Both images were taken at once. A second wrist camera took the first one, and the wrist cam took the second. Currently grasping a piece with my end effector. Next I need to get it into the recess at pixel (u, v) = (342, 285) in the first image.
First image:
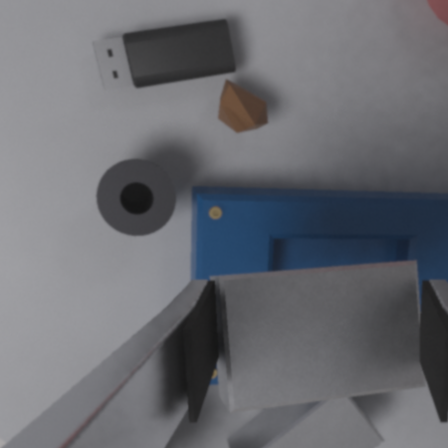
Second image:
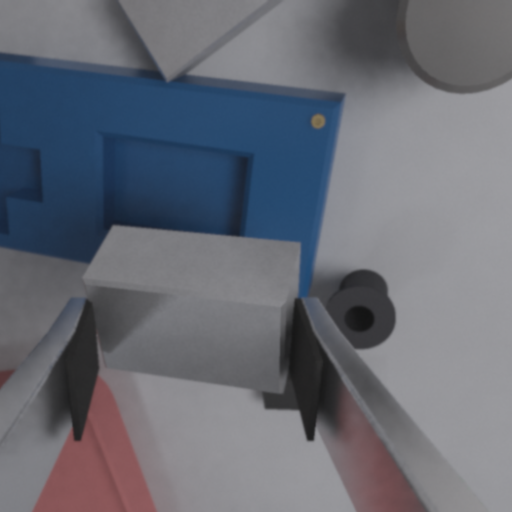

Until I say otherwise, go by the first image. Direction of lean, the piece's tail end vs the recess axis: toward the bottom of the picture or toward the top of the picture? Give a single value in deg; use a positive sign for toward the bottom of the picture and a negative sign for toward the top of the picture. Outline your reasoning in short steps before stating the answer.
Leading end at (304, 326)
20 mm back along its center line: (324, 333)
If it were straight, that would be at (326, 355)
The difference has a component of 21.7 px toward the top of the picture
At about 3.98 px/mm, that's 21.7 / 3.98 = 5.5 mm
Its tail end leans asin(5.5 / 20) = 16° that way, so its leading end points toward the bottom of the picture
So: -16
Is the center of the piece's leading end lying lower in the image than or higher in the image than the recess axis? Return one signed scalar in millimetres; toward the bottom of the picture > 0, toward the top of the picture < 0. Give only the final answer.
-5.4
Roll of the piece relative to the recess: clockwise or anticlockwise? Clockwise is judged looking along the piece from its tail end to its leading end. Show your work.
Across its leading end, its midline runs from (300, 272) to (308, 380)
Matched to the recess, that would run from (303, 272) to (304, 380)
So it's rolled about 4° anticlockwise
So: anticlockwise
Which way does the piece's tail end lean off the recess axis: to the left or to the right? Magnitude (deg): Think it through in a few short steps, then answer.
Leading end at (304, 326)
20 mm back along its center line: (324, 333)
If it were straight, that would be at (326, 355)
The difference has a component of 0.9 px to the left
At about 4.13 px/mm, that's 0.9 / 4.13 = 0.2 mm
Its tail end leans asin(0.2 / 20) = 1° that way, so its leading end points to the right
So: left, 1°
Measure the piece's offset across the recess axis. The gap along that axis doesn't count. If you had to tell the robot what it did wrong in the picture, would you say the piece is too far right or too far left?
I'd say it's too far left.
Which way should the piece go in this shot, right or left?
It should go right.
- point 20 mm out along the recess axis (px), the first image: (361, 303)
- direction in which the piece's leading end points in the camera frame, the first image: [-0.26, 0.00, 0.97]
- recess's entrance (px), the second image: (169, 197)
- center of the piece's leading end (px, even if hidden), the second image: (208, 279)
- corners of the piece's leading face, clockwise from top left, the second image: (118, 226), (297, 243), (293, 329), (134, 309)
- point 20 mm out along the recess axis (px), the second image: (149, 216)
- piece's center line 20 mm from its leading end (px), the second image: (188, 332)
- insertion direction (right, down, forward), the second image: [0.28, -0.49, 0.83]
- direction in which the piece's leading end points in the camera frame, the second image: [0.26, -0.71, 0.66]
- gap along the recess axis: 48.3 mm
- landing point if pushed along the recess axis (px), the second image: (247, 220)
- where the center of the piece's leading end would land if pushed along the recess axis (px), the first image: (266, 276)
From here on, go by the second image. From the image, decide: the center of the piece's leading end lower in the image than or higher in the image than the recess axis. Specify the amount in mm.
lower, 5.4 mm
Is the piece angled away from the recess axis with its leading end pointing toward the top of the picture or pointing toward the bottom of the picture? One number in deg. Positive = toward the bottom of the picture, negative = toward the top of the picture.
-16
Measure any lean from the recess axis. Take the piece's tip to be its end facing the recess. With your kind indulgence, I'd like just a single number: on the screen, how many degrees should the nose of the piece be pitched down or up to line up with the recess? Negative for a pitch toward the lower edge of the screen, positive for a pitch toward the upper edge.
-16°
